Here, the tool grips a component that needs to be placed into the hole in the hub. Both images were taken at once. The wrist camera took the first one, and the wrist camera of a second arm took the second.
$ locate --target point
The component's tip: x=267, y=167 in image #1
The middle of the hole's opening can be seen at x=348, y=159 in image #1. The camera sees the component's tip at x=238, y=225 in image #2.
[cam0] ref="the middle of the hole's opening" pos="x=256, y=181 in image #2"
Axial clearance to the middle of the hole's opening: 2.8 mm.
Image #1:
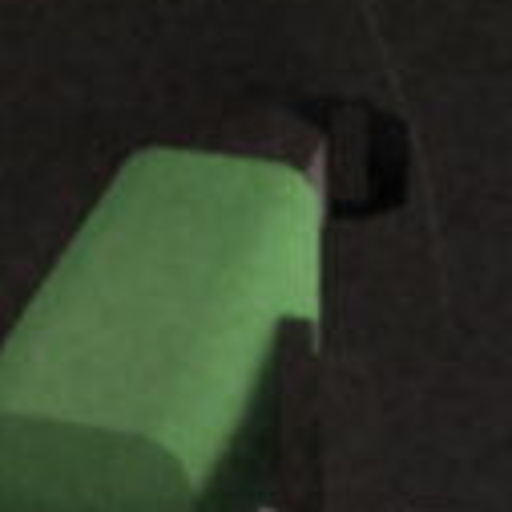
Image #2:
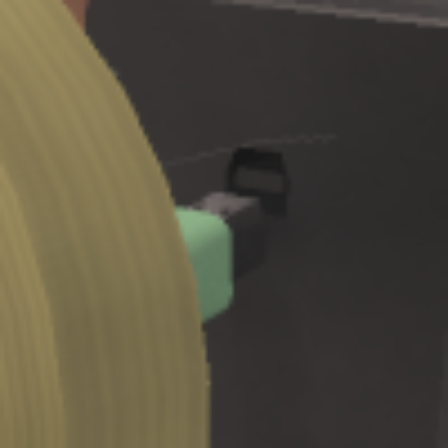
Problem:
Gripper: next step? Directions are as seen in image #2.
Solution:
Tilt the component's tail end 6° toward the top of the picture and 5° to the near side, pivoting on its tip. Move the component 4.2 mm toward the top of the picture and 2.6 mm to the near side. Then push it straight in.
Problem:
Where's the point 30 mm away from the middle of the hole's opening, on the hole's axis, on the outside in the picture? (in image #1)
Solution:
x=318, y=471
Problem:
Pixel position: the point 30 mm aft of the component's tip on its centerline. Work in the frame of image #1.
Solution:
x=121, y=457
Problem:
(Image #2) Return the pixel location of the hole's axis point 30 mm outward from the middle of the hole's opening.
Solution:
x=122, y=221
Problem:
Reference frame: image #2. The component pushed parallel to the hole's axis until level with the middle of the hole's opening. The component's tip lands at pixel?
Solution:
x=249, y=221
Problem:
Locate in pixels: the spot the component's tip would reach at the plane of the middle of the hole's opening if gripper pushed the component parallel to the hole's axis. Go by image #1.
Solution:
x=271, y=145
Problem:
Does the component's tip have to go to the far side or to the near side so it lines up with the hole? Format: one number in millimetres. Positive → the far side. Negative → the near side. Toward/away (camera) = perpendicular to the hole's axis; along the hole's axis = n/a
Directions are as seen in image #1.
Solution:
0.1
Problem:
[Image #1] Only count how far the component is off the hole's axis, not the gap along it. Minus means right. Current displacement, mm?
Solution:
5.0 mm
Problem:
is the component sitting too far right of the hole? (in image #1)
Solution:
no
